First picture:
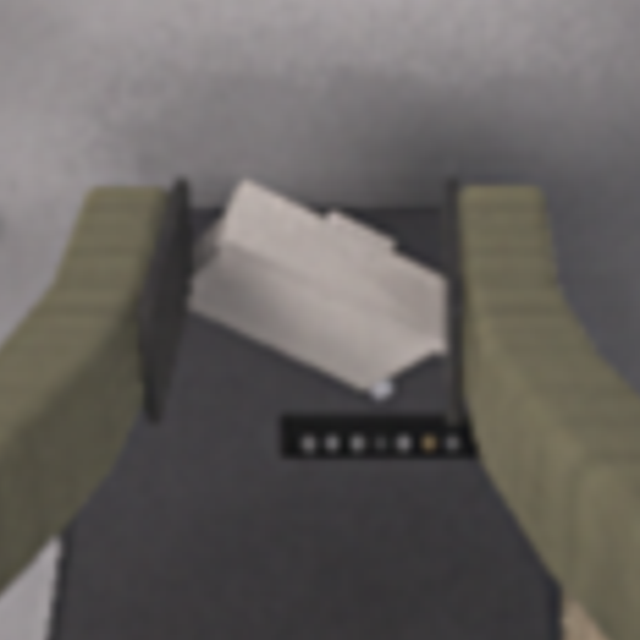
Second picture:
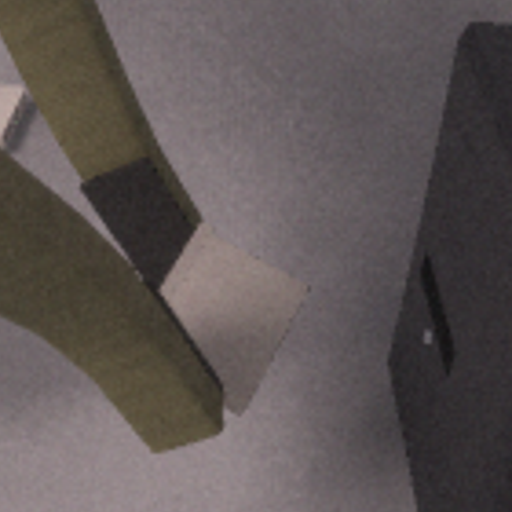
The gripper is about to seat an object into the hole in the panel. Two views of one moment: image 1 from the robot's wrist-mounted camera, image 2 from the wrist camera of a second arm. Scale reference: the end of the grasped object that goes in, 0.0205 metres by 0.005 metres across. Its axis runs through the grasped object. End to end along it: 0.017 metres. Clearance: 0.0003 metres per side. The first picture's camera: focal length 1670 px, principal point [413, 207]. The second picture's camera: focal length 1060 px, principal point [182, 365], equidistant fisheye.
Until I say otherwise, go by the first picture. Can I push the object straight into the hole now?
Not yet. Tilt the object's rear end 23.5° left and 18.4° away from the camera, pivoting on its leading end. Roll it 14.7° counterclockwise, as seen from its rear end. Move the object 9.1 mm right and 1.0 mm away from the camera. Then guide it straight in.

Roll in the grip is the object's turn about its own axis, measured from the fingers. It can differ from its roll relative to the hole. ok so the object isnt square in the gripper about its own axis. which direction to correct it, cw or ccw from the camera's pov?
ccw

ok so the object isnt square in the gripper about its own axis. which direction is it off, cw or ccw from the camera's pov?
cw
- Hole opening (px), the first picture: [380, 434]
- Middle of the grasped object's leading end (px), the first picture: [277, 321]
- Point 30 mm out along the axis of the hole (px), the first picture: [375, 270]
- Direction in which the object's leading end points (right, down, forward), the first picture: [-0.42, 0.32, 0.85]
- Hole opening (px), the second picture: [436, 311]
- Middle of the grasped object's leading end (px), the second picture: [277, 350]
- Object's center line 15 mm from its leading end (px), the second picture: [178, 298]
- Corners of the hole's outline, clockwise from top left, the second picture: [426, 247], [455, 352], [447, 379], [420, 274]
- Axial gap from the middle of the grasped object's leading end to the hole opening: 24.4 mm
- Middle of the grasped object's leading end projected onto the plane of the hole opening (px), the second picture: [451, 348]
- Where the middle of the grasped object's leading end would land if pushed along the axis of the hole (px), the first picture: [292, 450]
